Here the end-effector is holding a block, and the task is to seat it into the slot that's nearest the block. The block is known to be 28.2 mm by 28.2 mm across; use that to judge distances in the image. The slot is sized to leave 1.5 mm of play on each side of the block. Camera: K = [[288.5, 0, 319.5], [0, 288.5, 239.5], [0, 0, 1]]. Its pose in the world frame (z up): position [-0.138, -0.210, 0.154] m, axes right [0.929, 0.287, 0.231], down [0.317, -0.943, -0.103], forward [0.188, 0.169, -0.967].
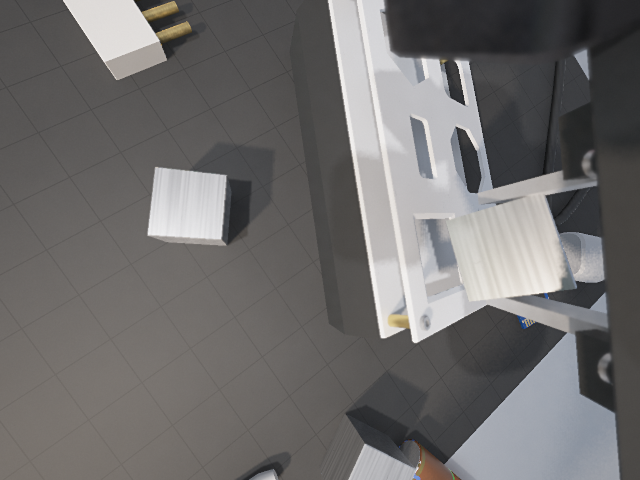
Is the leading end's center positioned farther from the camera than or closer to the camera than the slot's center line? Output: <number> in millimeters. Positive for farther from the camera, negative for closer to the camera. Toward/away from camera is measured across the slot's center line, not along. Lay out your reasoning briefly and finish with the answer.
Leading end at (466,257), slot at (442,253)
Gap along the axis ≈ 11.8 mm
Pushed straight in, it lands at (436,260)
Its miss has a component of 6.5 px closer to the camera
Scale that way ≈ 1.21 px/mm
Offset = 6.5 / 1.21 = 5.4 mm
Answer: -5.4
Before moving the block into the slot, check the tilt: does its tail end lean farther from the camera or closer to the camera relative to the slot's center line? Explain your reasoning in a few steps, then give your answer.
If it were straight, the block would be seen about 66° from end-on
It's seen about 77° from end-on
Its tail end leans 77 - 66 = 11° farther from the camera, so its leading end points closer to the camera
Answer: Farther
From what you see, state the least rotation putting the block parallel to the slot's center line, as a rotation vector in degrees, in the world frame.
[9, -7, -3]
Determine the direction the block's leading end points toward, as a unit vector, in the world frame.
[-0.49, -0.35, -0.80]
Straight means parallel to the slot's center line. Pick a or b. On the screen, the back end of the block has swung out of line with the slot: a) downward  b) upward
b
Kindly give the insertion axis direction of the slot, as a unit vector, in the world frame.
[-0.40, -0.19, -0.90]
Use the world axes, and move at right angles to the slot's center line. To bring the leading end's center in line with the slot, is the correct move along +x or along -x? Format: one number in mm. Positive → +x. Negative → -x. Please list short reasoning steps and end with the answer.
Move down in the image ≈ -2.5 mm, along [0.39, -0.92, 0.02]
Move farther from the camera ≈ 5.4 mm, along [0.83, 0.34, -0.44]
x: -2.5 × 0.39 + 5.4 × 0.83 = 3.5 mm
Answer: 3.5
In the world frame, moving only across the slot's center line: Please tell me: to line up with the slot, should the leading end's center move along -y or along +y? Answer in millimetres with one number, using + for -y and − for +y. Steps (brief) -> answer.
Move down in the image ≈ -2.5 mm, along [0.39, -0.92, 0.02]
Move farther from the camera ≈ 5.4 mm, along [0.83, 0.34, -0.44]
y: -2.5 × -0.92 + 5.4 × 0.34 = 4.1 mm
Answer: -4.1
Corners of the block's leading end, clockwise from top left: (444,221), (465,222), (484,288), (468,301)
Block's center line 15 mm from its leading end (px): (511,248)
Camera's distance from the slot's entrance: 13.3 cm
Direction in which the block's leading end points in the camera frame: [-0.74, 0.26, 0.62]
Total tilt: 12°
